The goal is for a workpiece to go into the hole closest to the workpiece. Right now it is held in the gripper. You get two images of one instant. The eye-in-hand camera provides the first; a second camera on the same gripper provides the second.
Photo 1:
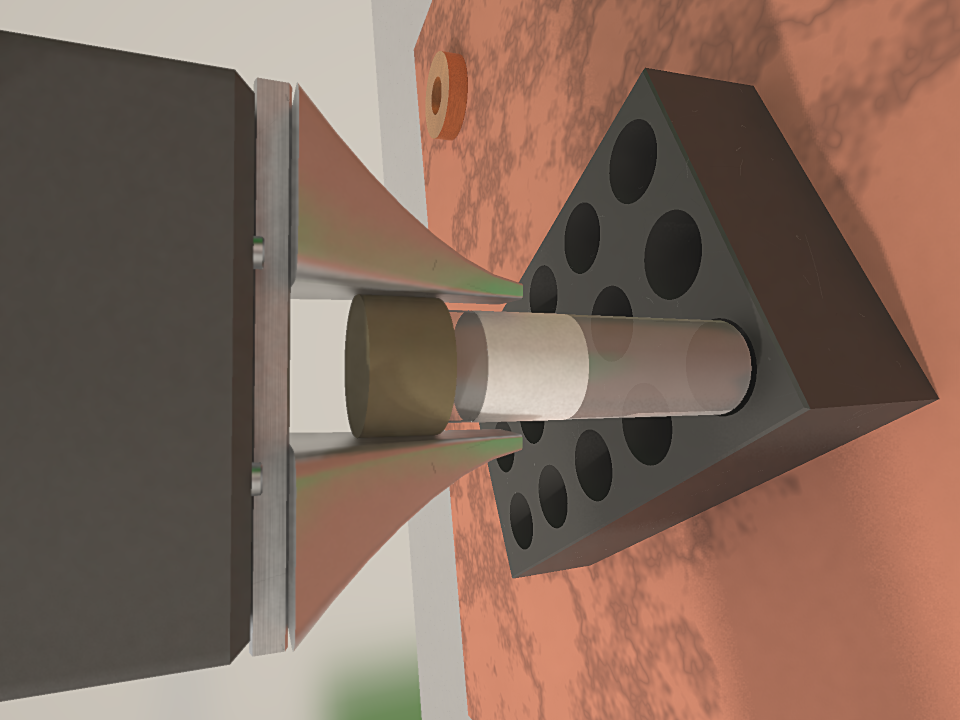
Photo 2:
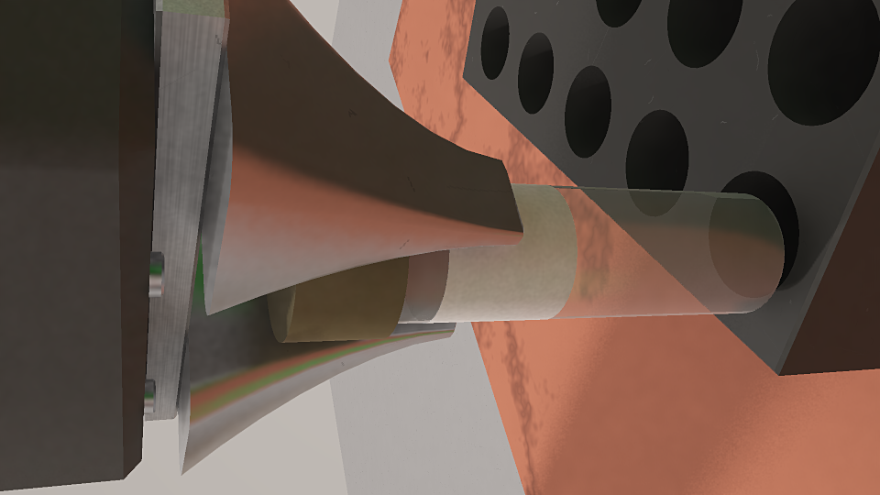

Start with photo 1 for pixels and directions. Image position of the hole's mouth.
(718, 367)
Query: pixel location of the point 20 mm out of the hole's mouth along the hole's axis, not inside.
(649, 370)
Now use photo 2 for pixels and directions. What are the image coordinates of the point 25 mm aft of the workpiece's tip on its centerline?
(626, 252)
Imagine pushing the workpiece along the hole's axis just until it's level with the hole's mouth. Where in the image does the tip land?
(759, 253)
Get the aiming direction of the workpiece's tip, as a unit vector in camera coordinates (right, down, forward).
[0.93, 0.01, 0.37]
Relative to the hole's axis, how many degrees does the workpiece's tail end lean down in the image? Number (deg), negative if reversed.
-1
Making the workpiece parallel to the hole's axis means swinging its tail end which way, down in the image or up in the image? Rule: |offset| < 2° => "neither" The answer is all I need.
neither
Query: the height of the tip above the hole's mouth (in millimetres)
3.9
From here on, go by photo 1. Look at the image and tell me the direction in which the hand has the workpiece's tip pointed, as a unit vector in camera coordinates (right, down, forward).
[0.93, 0.01, 0.37]
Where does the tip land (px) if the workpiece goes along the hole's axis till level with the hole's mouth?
(731, 366)
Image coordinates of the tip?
(718, 367)
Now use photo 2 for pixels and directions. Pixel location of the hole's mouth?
(750, 234)
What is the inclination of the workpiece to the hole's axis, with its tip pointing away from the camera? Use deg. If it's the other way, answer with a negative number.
2
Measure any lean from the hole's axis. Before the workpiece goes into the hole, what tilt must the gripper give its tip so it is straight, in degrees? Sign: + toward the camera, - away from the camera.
+2°
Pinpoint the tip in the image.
(742, 253)
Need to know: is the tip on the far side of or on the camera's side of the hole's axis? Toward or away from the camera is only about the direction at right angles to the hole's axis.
camera's side
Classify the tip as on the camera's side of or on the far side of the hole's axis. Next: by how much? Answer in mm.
2.3 mm to the camera's side
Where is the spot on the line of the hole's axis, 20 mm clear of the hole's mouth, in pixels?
(659, 234)
